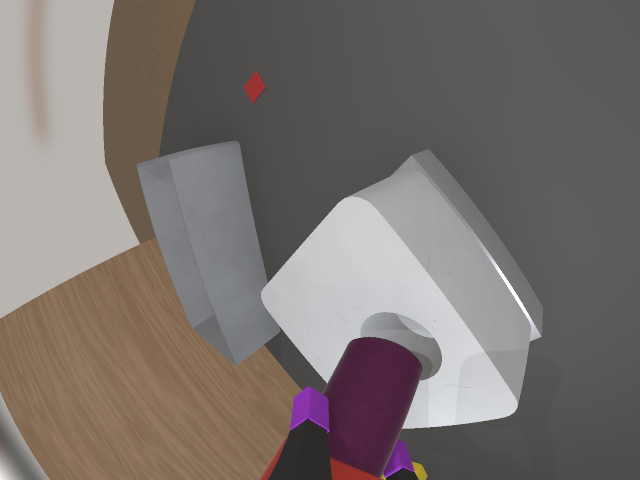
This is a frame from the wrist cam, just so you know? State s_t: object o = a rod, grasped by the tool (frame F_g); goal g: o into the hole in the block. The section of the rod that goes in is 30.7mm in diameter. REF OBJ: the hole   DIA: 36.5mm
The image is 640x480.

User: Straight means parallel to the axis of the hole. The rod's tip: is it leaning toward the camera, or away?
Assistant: toward
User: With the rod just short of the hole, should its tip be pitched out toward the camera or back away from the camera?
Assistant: Back away from the camera
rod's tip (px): x=385, y=357
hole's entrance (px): x=399, y=349
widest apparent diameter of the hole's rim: 89 px
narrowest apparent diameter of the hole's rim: 58 px
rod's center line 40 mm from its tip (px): x=341, y=452
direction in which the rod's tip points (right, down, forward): [0.44, -0.61, 0.65]
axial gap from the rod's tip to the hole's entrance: 6.7 mm
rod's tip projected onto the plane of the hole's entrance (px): x=393, y=346
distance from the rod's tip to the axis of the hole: 2.5 mm
